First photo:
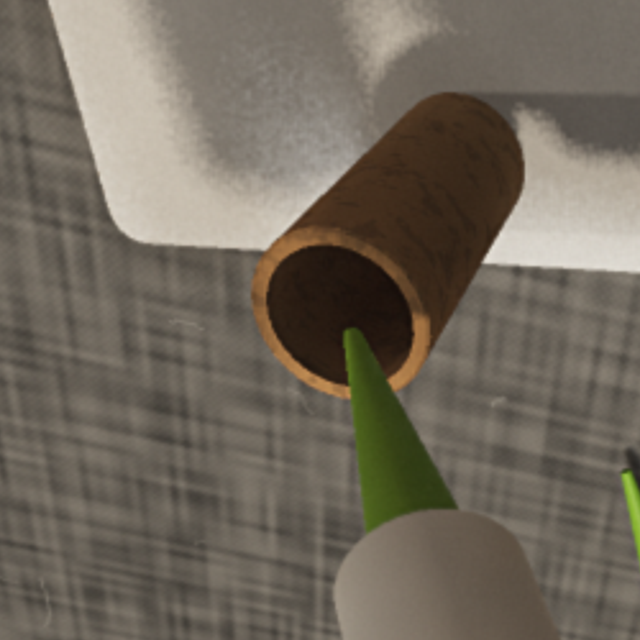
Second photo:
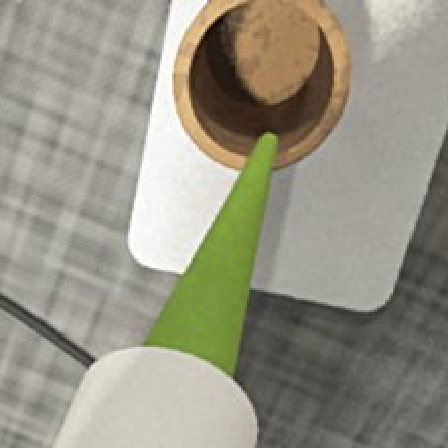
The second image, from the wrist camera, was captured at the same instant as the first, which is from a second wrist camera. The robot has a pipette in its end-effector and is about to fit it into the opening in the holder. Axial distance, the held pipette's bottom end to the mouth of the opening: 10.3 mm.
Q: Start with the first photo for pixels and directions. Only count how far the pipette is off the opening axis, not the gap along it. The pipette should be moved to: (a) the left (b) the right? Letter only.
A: a
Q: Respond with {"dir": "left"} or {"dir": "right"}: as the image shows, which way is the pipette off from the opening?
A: {"dir": "right"}
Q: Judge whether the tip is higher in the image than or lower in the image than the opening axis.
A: higher
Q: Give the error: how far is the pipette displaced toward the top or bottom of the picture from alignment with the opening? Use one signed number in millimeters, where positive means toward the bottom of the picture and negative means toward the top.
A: -2 mm
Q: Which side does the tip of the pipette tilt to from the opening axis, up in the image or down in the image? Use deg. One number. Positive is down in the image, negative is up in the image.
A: -7
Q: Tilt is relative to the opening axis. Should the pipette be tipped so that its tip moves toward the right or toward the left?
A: Its tip should move toward the right.
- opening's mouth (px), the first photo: [340, 318]
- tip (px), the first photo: [353, 336]
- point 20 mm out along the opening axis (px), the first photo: [285, 390]
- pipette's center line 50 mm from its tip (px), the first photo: [445, 621]
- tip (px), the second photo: [268, 141]
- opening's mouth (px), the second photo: [260, 81]
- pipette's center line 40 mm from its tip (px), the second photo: [181, 377]
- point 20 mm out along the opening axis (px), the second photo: [259, 104]
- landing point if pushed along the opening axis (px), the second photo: [268, 126]
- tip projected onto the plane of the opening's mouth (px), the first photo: [378, 302]
